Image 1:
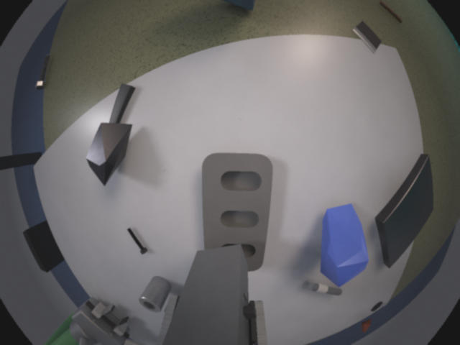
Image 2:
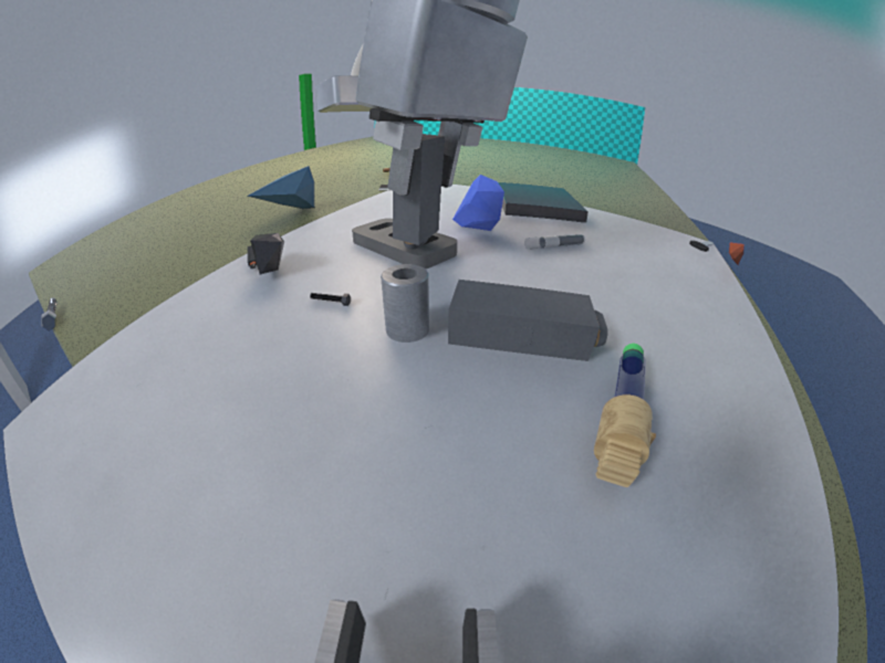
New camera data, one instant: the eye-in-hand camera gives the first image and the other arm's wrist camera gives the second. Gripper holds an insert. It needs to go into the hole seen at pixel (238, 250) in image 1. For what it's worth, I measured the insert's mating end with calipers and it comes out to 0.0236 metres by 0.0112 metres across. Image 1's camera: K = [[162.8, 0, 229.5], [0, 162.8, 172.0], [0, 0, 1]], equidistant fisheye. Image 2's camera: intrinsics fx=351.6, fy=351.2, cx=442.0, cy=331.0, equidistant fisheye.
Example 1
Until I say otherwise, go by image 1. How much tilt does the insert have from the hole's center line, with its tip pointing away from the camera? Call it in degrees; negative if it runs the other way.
-4

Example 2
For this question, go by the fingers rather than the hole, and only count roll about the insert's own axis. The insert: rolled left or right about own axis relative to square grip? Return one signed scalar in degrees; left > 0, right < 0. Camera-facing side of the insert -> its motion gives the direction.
16

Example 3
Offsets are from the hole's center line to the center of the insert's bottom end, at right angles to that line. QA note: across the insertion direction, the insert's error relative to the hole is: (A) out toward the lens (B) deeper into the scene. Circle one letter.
B

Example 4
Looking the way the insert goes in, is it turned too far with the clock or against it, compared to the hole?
Against it
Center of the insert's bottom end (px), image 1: (223, 252)
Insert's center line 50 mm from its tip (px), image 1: (213, 317)
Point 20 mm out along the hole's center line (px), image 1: (237, 270)
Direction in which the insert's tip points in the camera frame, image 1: [0.07, -0.22, 0.97]
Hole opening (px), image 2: (424, 240)
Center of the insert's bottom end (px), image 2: (416, 243)
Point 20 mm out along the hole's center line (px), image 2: (424, 213)
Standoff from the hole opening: 0.7 mm
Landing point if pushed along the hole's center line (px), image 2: (416, 244)
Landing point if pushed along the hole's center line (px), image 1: (223, 251)
